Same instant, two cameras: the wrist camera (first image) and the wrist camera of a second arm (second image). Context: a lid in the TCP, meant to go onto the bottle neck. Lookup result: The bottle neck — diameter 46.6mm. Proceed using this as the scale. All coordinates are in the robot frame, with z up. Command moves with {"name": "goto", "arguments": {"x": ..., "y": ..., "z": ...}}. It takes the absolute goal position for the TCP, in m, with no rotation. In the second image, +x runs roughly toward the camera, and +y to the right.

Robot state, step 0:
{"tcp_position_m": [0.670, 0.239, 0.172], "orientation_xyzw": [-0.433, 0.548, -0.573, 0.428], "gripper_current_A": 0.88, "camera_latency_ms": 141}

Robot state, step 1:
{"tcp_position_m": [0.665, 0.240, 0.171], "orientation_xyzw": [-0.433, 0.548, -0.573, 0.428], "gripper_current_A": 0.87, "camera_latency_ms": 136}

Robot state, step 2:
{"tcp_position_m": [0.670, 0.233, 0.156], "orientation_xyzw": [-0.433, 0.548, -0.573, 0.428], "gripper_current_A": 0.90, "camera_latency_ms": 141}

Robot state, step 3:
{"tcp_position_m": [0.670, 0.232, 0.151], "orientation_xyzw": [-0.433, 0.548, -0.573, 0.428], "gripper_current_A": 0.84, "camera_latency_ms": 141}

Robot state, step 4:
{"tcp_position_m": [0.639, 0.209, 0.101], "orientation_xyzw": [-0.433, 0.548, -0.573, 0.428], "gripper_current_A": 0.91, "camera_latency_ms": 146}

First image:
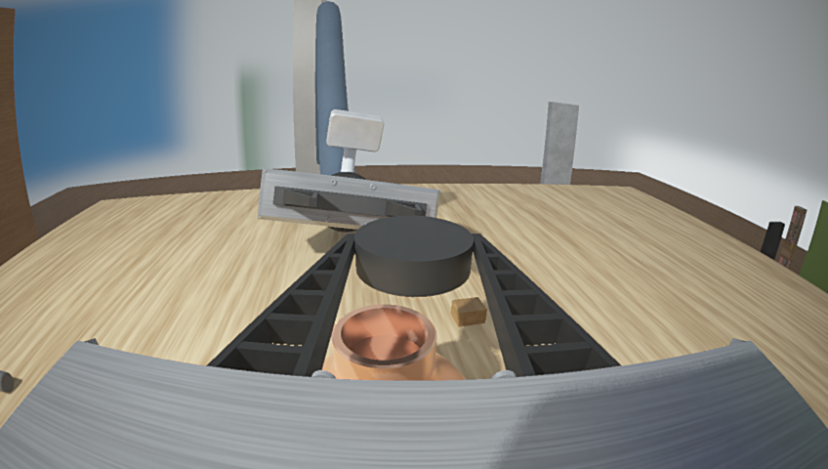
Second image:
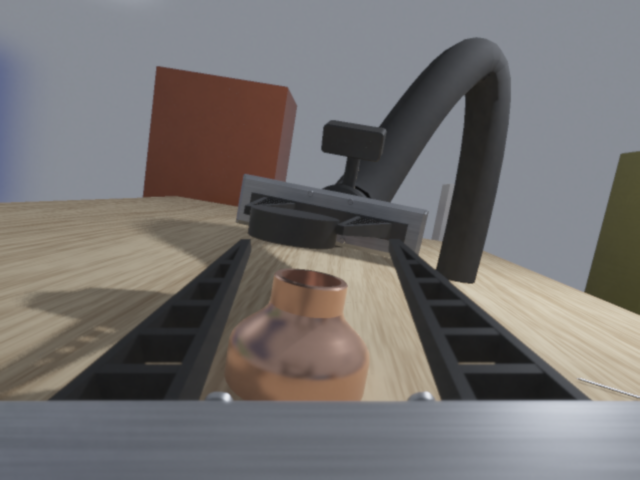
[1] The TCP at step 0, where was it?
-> [0.670, 0.239, 0.172]

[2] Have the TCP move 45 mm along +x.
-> {"name": "goto", "arguments": {"x": 0.684, "y": 0.209, "z": 0.101}}
